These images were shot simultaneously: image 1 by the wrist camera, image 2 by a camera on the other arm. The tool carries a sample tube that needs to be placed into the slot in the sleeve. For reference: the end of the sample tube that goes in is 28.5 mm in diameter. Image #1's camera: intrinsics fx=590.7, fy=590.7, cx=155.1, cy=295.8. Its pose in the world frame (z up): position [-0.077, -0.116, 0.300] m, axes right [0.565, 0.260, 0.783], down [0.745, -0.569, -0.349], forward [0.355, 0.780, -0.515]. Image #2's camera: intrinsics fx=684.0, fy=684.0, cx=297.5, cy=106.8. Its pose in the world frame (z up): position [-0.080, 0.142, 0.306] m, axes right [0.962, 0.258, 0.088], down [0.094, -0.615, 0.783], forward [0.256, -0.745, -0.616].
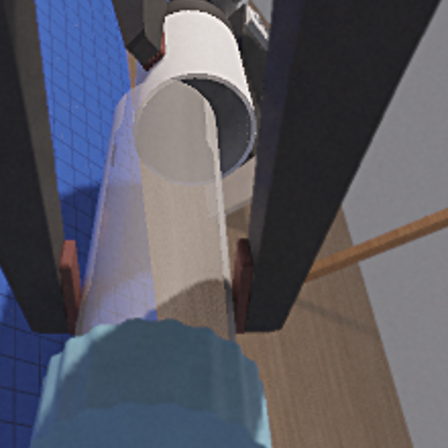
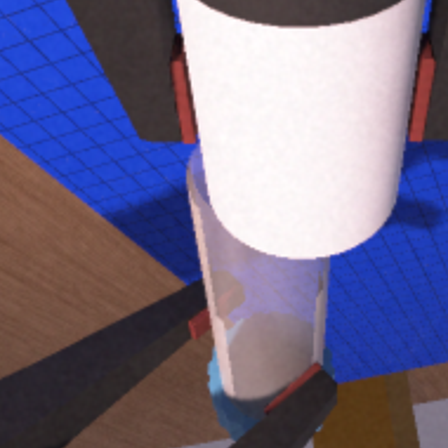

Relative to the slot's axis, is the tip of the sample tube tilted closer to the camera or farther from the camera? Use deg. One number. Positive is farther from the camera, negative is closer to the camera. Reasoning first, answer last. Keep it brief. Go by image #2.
Tip at (261, 166)
50 mm back along its center line: (268, 299)
If it were straight, that would be at (271, 303)
The difference has a component of 3.9 px farther from the camera
At about 3.75 px/mm, that's 3.9 / 3.75 = 1.0 mm
Its tail end leans asin(1.0 / 50) = 1° that way, so its tip points closer to the camera
Answer: -1
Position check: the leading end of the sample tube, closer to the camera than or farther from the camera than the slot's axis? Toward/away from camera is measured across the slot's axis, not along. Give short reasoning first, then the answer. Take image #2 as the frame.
Image #2: tip at (261, 166), slot at (302, 177)
Image #1: tip at (163, 128), slot at (194, 133)
Let g be the gap along the axis, d the offset away from image #2's camera, and s the offset to the right in image #2
s ≈ -7.6 mm
In image #2 it looks -2.0 mm out along the axis: 0.64 g - 0.77 d - 0.04 s = -2.0
In image #1 it looks -2.2 mm out along the axis: 0.48 g + 0.48 d + 0.74 s = -2.2
Solving: g = 2.3 mm, d = 4.9 mm
Answer: farther
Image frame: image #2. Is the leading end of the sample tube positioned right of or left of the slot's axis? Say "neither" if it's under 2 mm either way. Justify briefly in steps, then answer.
Tip at (261, 166), slot at (302, 177)
Gap along the axis ≈ 2.2 mm
Pushed straight in, it lands at (261, 159)
Its miss has a component of 41.1 px left
Scale that way ≈ 5.43 px/mm
Offset = 41.1 / 5.43 = 7.6 mm
Answer: left
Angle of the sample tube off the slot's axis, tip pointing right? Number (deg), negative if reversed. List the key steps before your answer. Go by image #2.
Tip at (261, 166)
50 mm back along its center line: (268, 299)
If it were straight, that would be at (271, 303)
The difference has a component of 3.3 px left
At about 4.16 px/mm, that's 3.3 / 4.16 = 0.8 mm
Its tail end leans asin(0.8 / 50) = 1° that way, so its tip points right
Answer: 1
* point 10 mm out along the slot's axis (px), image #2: (303, 210)
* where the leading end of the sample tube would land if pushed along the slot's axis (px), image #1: (163, 124)
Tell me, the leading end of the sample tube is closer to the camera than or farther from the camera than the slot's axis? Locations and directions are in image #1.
closer
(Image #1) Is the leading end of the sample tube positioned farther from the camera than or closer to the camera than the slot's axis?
closer
